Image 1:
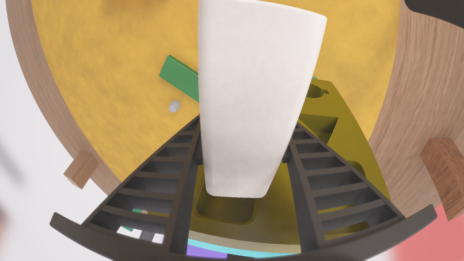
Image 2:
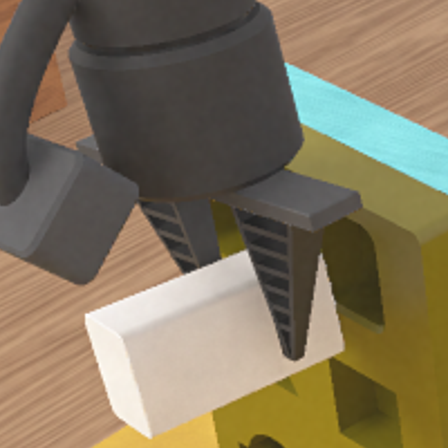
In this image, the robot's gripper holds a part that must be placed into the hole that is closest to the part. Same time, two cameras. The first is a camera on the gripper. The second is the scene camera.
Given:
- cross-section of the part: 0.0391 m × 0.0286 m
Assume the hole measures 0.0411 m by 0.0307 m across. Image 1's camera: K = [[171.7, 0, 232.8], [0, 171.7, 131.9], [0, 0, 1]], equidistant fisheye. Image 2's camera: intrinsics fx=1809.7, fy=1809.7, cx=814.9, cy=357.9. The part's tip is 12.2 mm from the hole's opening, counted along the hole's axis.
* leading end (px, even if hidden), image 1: (236, 164)
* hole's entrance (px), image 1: (229, 184)
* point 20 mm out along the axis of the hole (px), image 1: (226, 162)
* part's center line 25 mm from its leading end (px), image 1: (242, 127)
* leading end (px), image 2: (314, 293)
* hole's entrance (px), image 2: (346, 268)
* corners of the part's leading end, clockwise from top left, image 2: (281, 233), (323, 254), (346, 352), (305, 329)
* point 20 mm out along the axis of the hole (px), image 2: (301, 292)
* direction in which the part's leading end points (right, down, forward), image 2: [0.71, -0.39, 0.58]
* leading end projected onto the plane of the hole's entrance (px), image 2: (341, 278)
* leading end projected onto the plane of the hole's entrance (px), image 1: (237, 177)
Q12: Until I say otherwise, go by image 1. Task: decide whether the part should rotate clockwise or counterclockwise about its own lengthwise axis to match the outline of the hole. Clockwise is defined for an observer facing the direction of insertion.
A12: clockwise
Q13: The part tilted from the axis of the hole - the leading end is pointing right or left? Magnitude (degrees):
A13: 7° left
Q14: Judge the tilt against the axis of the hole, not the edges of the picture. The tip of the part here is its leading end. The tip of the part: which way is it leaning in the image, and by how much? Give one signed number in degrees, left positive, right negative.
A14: 7°
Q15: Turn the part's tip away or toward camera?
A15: toward
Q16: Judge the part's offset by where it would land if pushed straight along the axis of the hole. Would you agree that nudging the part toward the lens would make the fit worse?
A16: No
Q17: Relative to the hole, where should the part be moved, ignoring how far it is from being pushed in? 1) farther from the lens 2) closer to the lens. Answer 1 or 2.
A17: 2
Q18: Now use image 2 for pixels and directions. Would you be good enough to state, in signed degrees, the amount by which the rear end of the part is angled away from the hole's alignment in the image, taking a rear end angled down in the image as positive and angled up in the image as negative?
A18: -5°
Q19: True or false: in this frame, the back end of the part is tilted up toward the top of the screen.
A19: True
